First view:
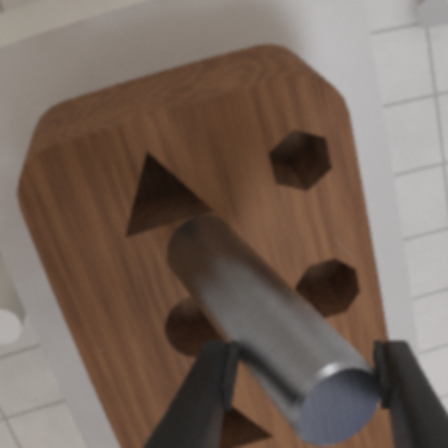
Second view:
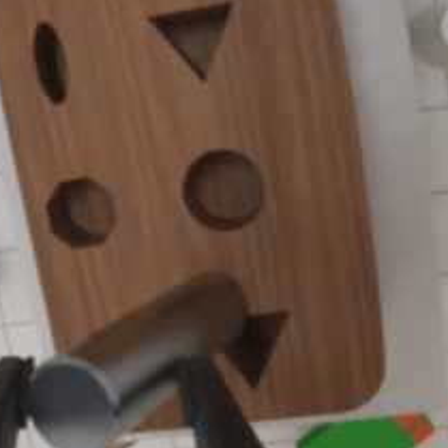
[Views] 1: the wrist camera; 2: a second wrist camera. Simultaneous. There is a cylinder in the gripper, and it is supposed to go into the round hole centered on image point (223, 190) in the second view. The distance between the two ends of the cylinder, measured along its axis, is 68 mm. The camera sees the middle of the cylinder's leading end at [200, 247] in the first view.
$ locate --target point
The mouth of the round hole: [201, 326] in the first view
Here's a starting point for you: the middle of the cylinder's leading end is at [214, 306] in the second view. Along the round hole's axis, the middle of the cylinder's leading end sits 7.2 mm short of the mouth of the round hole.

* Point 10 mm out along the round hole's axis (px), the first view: [206, 347]
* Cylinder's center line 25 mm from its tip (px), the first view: [240, 293]
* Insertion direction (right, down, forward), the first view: [-0.23, -0.54, 0.81]
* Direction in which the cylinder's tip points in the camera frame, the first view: [-0.44, -0.50, 0.74]
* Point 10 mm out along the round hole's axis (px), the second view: [219, 196]
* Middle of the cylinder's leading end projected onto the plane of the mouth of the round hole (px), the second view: [217, 298]
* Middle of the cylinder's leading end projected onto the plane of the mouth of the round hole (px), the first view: [196, 235]
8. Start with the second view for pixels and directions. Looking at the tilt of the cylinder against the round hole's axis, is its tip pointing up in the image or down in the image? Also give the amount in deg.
0°
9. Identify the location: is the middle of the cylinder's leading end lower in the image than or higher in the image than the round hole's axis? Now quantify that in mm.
25.5 mm lower
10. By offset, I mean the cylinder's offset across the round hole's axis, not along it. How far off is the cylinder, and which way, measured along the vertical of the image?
25.5 mm toward the bottom
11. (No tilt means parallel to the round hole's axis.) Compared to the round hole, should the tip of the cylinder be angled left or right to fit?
Left.
